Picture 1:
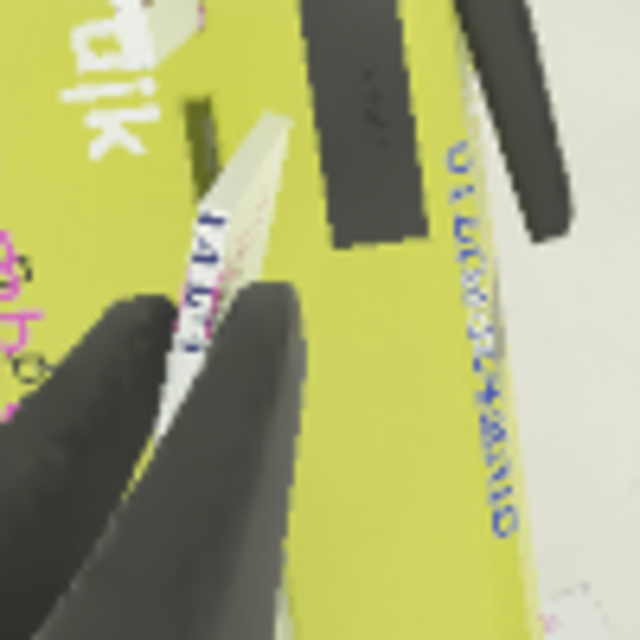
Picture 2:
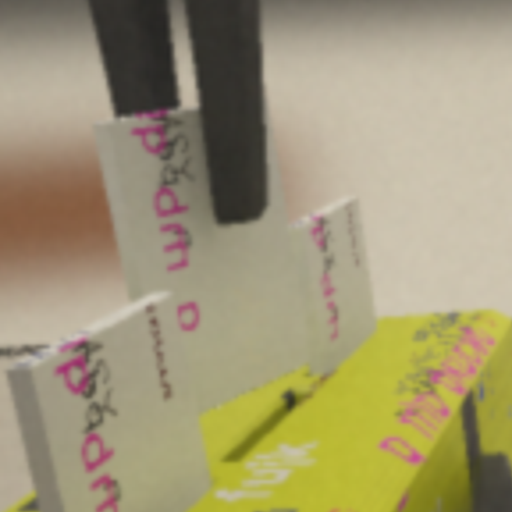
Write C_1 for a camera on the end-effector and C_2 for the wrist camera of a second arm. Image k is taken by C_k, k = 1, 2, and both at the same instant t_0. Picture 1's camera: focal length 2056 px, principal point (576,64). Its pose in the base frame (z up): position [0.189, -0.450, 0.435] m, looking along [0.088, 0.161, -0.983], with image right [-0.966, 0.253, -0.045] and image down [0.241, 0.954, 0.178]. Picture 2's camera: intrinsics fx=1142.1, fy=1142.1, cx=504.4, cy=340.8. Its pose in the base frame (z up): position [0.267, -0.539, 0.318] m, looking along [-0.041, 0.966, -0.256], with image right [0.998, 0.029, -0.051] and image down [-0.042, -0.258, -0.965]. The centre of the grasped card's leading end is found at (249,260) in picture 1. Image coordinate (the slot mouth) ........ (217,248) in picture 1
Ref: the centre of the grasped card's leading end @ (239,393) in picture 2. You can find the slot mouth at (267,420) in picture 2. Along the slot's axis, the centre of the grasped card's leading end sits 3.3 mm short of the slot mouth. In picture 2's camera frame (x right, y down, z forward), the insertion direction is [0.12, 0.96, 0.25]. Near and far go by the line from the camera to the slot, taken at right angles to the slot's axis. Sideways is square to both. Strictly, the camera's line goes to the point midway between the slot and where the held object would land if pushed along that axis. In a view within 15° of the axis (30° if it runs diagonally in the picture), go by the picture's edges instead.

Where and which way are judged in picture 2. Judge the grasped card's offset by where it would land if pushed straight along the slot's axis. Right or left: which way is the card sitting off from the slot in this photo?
left
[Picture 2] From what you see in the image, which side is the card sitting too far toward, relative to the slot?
The left
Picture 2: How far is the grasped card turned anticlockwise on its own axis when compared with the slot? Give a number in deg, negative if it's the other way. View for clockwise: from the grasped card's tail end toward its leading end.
-19
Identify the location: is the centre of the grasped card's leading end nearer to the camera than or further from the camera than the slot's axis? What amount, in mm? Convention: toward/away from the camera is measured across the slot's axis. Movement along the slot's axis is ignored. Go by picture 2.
Further, 2 mm
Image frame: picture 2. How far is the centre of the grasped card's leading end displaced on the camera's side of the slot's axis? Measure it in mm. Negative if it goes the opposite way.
-2
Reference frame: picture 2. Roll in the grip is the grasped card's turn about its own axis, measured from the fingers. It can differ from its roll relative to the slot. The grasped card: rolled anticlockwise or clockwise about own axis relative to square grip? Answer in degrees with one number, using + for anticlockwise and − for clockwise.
-19
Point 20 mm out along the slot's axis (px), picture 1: (174,319)
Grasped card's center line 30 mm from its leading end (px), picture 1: (185,380)
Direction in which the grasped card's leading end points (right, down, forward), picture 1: [-0.02, -0.16, 0.99]
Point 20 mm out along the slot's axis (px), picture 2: (235,247)
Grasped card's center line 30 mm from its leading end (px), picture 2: (190,127)
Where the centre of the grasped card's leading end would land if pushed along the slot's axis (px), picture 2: (245,420)
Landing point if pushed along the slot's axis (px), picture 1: (254,250)
